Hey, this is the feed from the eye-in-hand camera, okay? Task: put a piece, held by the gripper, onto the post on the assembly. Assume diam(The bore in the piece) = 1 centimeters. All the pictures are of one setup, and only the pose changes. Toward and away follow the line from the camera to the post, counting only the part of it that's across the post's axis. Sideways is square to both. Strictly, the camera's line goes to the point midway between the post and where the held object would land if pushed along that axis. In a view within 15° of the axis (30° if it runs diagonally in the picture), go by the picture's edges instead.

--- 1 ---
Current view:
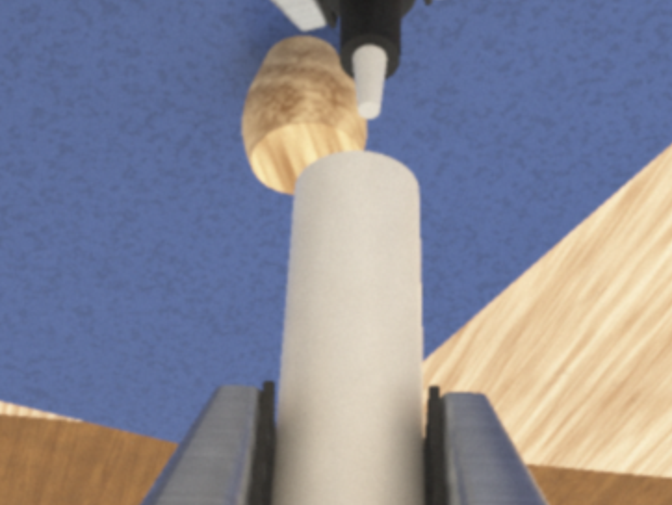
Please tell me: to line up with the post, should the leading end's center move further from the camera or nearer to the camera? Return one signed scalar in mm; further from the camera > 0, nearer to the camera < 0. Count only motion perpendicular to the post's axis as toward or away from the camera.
-1.0

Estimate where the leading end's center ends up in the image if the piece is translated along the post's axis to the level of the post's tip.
[359, 116]

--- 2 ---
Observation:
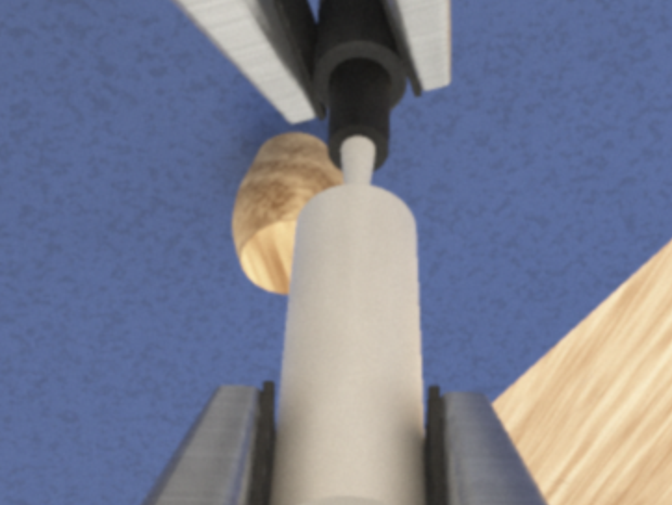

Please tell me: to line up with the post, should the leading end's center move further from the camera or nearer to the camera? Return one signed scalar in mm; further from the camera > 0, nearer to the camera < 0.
0.0

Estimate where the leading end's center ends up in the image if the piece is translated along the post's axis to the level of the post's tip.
[356, 201]

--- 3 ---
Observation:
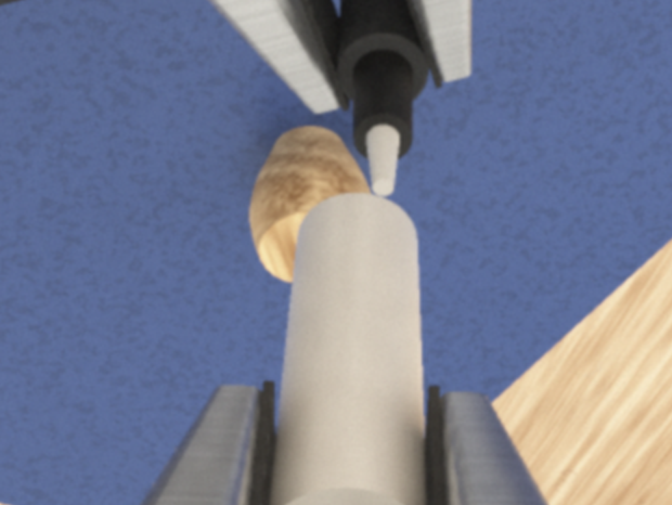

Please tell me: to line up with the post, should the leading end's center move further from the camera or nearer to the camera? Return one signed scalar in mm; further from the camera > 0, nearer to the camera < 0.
0.1

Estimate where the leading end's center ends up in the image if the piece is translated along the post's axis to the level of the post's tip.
[358, 186]

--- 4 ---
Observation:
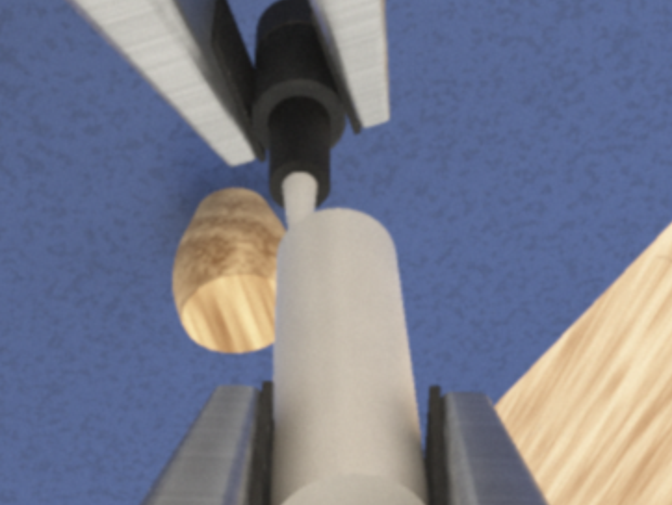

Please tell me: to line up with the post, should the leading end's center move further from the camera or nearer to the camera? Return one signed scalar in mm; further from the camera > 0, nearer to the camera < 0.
-1.1

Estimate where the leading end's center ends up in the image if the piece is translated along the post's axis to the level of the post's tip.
[335, 242]

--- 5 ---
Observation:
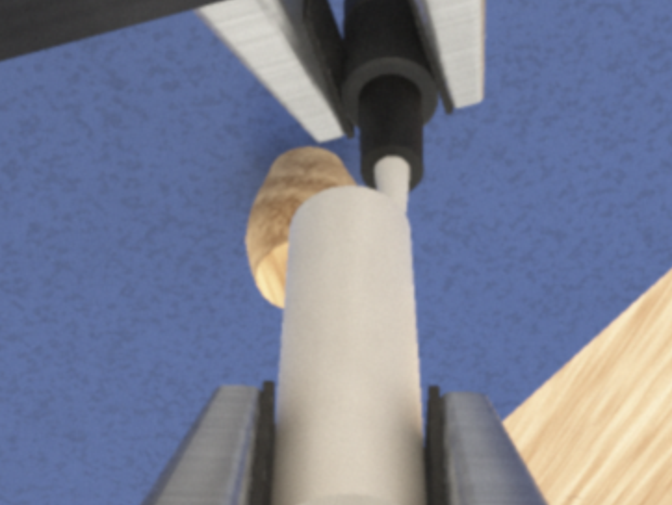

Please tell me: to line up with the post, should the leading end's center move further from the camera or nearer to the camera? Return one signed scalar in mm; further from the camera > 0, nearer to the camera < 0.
-1.0

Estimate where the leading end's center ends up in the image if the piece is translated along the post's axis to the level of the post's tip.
[349, 231]

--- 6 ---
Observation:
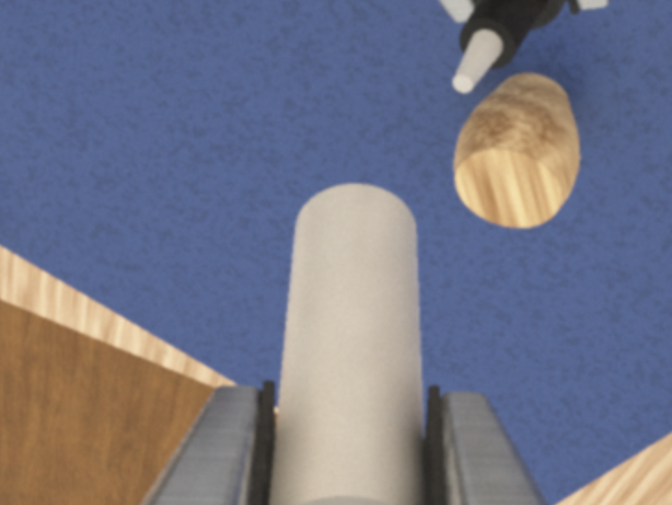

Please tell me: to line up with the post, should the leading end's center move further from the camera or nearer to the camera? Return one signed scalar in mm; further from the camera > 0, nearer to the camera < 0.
-8.6

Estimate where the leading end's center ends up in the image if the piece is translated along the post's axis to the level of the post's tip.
[423, 122]

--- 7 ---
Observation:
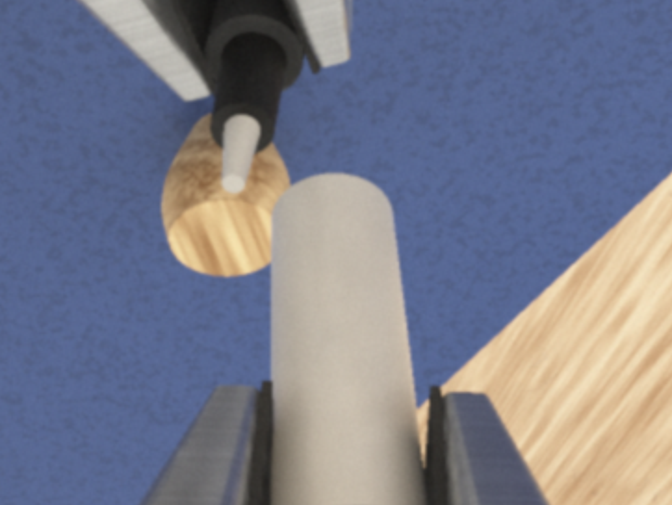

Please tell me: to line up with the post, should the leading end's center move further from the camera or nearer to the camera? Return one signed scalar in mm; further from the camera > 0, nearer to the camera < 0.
-2.9

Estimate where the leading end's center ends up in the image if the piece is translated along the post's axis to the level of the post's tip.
[332, 214]
